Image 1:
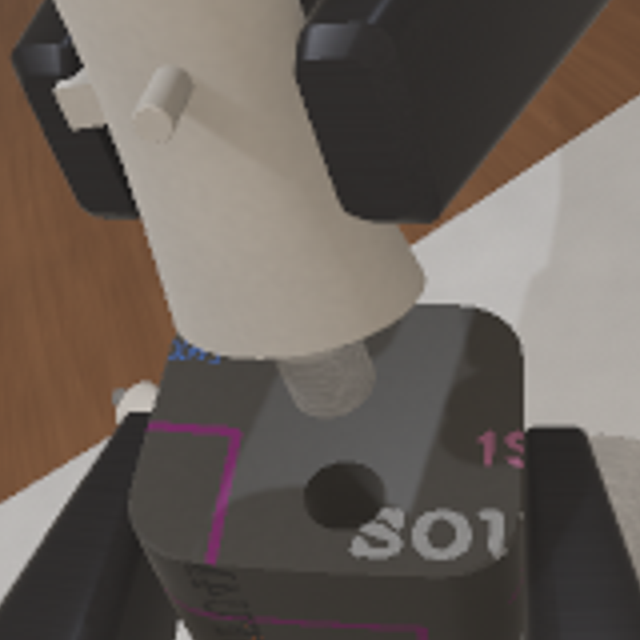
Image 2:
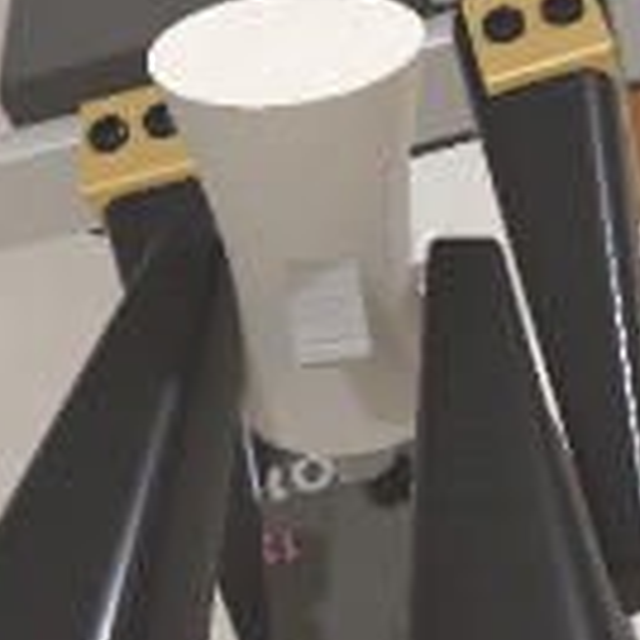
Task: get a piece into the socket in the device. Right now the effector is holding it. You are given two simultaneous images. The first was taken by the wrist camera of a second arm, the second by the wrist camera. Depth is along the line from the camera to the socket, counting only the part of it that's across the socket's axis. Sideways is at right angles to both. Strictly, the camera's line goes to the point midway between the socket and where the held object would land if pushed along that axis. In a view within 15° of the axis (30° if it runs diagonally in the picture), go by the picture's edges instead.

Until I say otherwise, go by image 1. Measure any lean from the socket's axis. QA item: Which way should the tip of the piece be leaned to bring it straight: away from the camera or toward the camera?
The tip should be leaned 6° away from the camera.

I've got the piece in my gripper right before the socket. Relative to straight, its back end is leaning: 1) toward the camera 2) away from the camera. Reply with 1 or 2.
2

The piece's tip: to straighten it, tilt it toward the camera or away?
Away, by 6°.

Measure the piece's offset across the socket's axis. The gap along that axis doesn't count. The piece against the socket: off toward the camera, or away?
away

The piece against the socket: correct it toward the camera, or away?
toward the camera

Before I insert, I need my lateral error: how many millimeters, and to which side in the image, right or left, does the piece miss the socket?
1.0 mm, right

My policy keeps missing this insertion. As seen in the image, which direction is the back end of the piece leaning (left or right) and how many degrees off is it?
Left, 10 degrees

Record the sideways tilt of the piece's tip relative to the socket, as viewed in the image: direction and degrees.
Right, 10°
